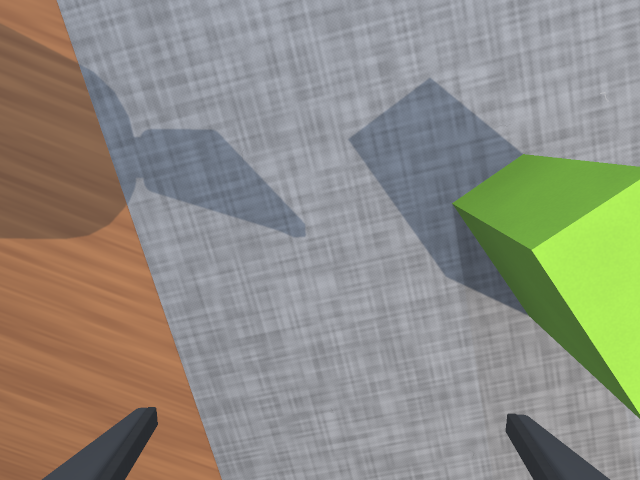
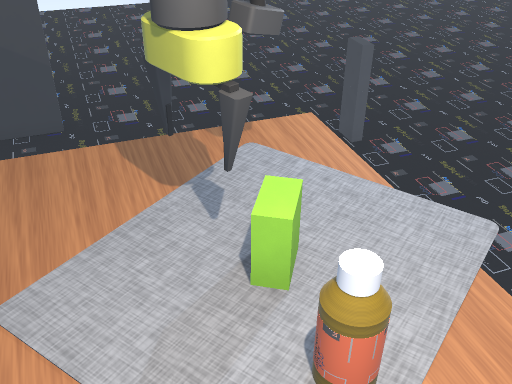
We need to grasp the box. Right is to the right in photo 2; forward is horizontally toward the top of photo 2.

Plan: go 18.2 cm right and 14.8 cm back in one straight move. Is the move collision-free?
Yes
